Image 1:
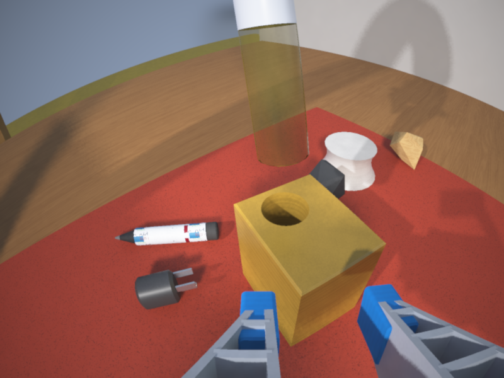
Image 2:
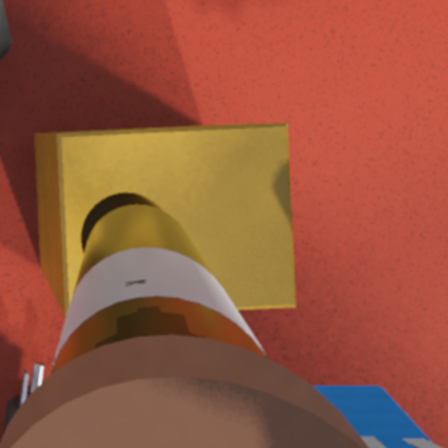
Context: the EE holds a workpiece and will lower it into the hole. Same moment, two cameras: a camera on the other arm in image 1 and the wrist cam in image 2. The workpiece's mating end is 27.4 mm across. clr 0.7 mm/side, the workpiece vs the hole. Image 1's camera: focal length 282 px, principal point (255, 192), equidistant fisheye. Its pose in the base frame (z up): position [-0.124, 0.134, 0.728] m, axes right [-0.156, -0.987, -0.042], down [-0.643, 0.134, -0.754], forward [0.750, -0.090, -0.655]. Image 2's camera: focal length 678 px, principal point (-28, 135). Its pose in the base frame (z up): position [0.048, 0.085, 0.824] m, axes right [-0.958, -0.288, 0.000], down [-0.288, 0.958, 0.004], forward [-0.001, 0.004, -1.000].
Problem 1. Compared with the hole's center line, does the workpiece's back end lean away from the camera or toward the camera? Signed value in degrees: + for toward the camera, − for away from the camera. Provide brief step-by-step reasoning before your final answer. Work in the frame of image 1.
If it were straight, the workpiece would be seen about 56° from end-on
It's seen about 67° from end-on
Its back end leans 67 - 56 = 11° away from the camera, so its tip points toward the camera
So: -11
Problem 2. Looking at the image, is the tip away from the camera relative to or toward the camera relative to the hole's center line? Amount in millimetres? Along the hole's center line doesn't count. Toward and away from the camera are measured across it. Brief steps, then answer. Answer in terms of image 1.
Image 1: tip at (283, 156), hole at (285, 208)
Image 2: tip at (138, 256), hole at (126, 238)
Let g be the gap along the axis, d the offset away from image 1's camera, and s the offset to the right in image 1
s ≈ -1.9 mm
In image 1 it looks 27.3 mm out along the axis: 0.72 g + 0.7 d + 0.01 s = 27.3
In image 2 it looks 5.1 mm out along the axis: 0.26 g - 0.96 d - 0.05 s = 5.1
Solving: g = 34.0 mm, d = 4.0 mm
So: away, 4.0 mm
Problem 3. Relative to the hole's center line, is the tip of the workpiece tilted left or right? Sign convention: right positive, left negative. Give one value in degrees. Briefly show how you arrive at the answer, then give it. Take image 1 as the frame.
Tip at (283, 156)
50 mm back along its center line: (271, 61)
If it were straight, that would be at (284, 63)
The difference has a component of 12.5 px left
At about 2.19 px/mm, that's 12.5 / 2.19 = 5.7 mm
Its back end leans asin(5.7 / 50) = 7° that way, so its tip points right
So: +7
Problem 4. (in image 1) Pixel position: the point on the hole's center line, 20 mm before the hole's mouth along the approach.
(286, 181)
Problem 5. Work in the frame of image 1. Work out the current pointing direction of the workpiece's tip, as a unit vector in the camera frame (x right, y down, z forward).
[0.14, 0.86, 0.50]
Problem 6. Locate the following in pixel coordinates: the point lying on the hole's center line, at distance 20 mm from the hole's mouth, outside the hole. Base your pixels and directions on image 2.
(142, 248)
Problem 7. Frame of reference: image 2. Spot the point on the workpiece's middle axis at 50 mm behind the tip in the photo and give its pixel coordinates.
(145, 303)
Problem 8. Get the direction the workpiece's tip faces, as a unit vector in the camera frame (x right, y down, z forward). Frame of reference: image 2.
[0.21, -0.01, 0.98]
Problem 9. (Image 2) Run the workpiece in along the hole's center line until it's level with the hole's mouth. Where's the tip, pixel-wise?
(112, 236)
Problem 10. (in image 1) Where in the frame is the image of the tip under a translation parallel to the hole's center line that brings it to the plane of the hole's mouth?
(282, 203)
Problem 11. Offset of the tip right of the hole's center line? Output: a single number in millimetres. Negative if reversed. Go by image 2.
-4.6
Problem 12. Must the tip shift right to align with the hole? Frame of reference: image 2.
yes
